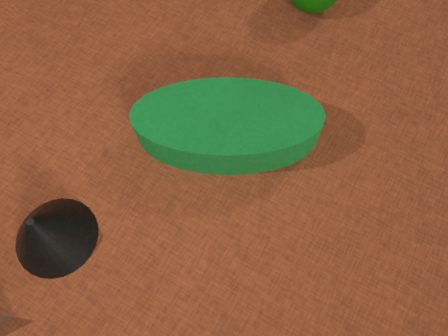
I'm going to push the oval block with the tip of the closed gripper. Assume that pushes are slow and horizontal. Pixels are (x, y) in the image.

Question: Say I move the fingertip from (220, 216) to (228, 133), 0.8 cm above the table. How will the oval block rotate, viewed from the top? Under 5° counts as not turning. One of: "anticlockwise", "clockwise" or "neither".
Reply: neither
